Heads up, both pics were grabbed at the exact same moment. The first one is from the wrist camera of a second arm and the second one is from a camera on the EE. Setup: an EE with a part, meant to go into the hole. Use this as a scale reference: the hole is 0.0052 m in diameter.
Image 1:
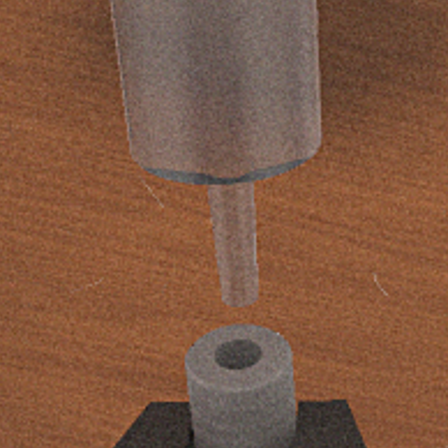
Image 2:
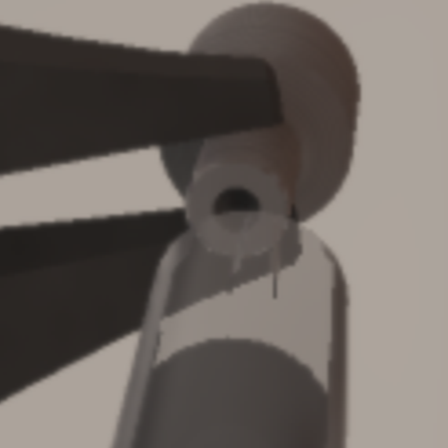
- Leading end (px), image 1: (240, 297)
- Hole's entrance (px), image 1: (238, 354)
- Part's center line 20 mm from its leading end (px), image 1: (225, 128)
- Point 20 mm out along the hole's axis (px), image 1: (221, 195)
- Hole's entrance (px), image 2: (237, 209)
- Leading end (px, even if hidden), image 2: (260, 228)
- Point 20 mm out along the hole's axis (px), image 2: (216, 283)
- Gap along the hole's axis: 0.5 cm
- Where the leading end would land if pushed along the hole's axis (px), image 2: (265, 210)
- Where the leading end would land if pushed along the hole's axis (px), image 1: (243, 336)
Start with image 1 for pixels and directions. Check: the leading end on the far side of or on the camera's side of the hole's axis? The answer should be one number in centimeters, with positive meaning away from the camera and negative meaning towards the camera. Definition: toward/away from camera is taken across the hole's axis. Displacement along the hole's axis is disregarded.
+0.3
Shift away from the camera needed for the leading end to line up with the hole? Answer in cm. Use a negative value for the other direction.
-0.3
